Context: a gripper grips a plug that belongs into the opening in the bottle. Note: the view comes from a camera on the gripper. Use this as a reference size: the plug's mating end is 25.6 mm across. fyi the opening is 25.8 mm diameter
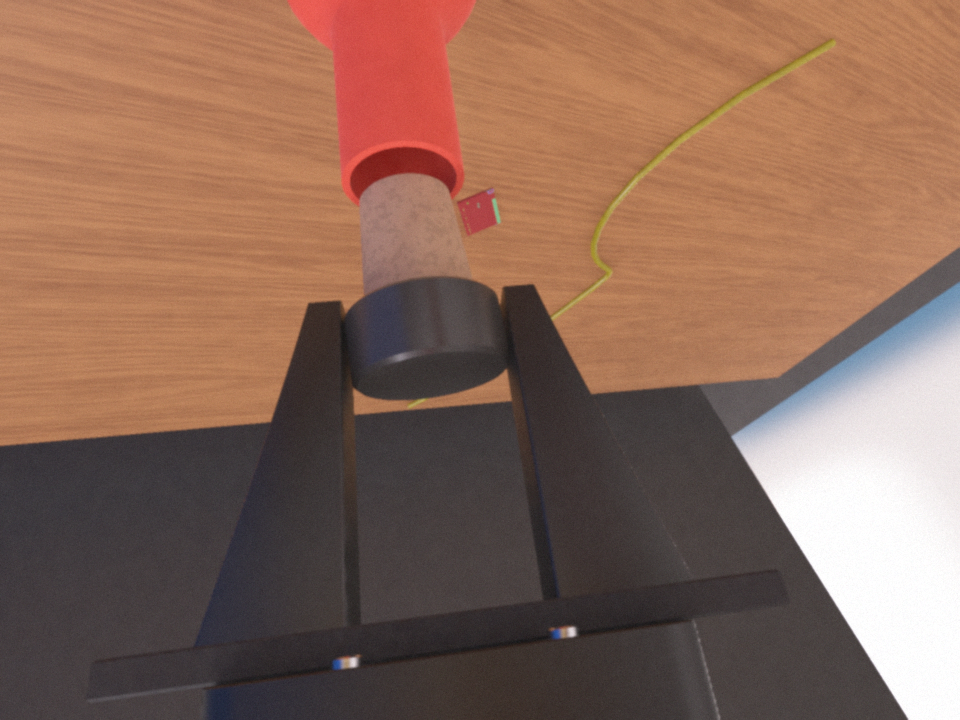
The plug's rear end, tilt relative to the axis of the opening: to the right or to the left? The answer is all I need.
Right

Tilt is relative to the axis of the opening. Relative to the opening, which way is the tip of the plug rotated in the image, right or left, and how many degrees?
Left, 3 degrees

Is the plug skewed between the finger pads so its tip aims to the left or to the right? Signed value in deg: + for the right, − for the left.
-3

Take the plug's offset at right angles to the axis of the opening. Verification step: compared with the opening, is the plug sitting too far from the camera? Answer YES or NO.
YES

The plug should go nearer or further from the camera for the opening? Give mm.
Nearer, 4.4 mm.

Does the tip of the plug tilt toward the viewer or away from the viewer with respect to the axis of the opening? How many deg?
0 deg

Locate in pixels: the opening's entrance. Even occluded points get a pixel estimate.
[404, 182]

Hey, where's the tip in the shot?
[405, 202]

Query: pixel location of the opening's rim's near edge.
[400, 146]

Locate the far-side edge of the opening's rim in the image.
[407, 212]

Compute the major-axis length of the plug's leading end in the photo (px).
91

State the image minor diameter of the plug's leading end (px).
52

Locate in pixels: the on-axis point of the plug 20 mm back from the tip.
[416, 273]

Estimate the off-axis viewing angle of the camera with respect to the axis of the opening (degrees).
54

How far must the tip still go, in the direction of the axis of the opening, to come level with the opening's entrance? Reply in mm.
2.6 mm

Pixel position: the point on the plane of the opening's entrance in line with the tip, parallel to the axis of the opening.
[404, 193]

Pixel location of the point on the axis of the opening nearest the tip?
[405, 191]
